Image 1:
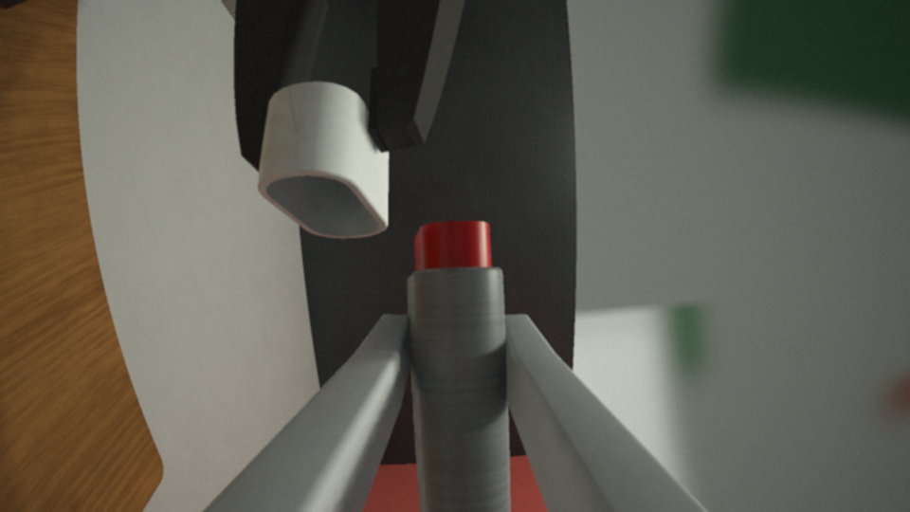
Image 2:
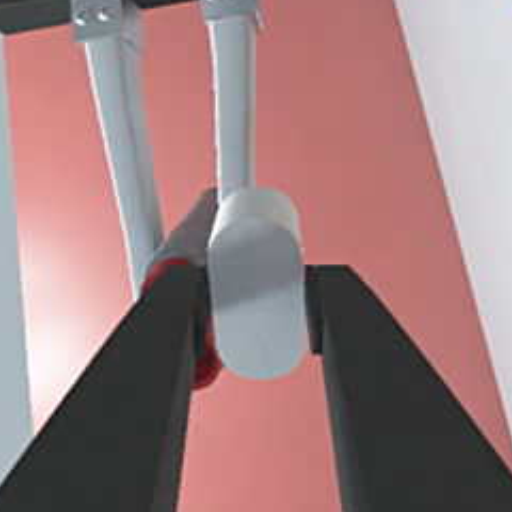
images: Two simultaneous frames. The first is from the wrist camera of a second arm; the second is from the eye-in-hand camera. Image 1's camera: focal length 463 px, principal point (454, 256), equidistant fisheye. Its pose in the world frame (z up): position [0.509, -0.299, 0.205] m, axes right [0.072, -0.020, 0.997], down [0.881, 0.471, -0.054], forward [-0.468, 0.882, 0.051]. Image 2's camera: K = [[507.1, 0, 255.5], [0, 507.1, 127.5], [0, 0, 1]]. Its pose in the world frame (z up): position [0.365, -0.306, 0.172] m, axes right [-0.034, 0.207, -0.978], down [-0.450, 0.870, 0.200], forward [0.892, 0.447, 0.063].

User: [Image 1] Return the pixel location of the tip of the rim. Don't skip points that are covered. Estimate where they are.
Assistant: (448, 232)
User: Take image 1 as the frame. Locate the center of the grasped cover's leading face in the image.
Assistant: (328, 211)
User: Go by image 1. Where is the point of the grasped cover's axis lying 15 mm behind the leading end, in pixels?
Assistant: (332, 144)
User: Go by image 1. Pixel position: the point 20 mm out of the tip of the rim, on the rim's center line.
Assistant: (444, 148)
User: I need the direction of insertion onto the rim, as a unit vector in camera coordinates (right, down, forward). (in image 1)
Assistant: [0.04, 0.99, -0.09]
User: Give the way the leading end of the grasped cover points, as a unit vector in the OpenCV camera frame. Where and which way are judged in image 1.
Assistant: [0.04, 0.97, -0.26]
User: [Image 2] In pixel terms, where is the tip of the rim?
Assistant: (179, 331)
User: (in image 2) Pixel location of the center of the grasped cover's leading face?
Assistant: (260, 259)
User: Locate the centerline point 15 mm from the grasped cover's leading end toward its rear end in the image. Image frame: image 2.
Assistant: (258, 294)
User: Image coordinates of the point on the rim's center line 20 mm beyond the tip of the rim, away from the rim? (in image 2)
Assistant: (159, 376)
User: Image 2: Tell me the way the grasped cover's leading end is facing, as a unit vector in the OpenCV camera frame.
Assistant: [0.04, -0.25, 0.97]
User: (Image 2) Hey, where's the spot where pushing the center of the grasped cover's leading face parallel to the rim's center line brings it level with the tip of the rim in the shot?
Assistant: (261, 254)
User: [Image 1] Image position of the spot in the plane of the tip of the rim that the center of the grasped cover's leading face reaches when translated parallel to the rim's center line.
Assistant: (328, 226)
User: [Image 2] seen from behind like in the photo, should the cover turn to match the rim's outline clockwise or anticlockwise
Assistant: anticlockwise
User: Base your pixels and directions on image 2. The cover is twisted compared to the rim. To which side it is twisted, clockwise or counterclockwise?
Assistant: Clockwise
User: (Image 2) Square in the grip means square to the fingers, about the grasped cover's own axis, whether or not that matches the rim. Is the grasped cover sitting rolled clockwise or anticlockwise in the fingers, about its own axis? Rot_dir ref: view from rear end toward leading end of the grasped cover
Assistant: anticlockwise
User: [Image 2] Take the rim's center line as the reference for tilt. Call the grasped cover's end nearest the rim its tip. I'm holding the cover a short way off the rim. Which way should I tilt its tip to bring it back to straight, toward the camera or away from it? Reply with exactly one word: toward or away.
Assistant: away
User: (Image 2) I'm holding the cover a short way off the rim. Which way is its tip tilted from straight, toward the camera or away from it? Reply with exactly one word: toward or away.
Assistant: toward
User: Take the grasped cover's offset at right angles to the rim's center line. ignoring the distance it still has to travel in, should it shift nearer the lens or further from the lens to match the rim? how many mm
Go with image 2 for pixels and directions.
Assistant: further from the lens, 25.3 mm
